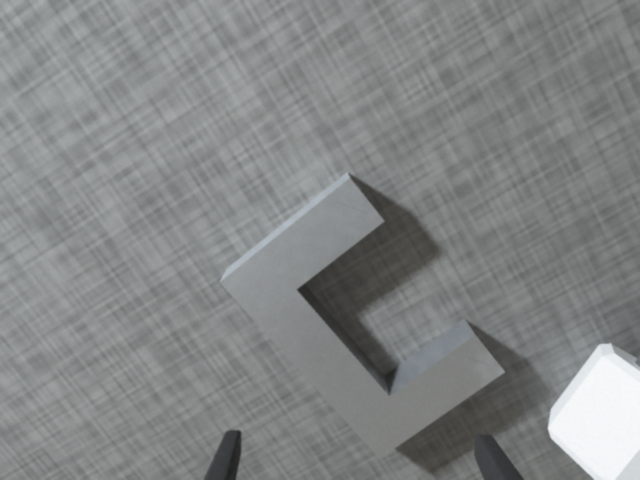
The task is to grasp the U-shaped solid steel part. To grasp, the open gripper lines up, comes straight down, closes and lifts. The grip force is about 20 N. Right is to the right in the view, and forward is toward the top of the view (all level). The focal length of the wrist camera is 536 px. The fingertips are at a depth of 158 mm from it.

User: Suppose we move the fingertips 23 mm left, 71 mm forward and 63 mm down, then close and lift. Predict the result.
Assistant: A finger catches its edge, and pushes it aside.
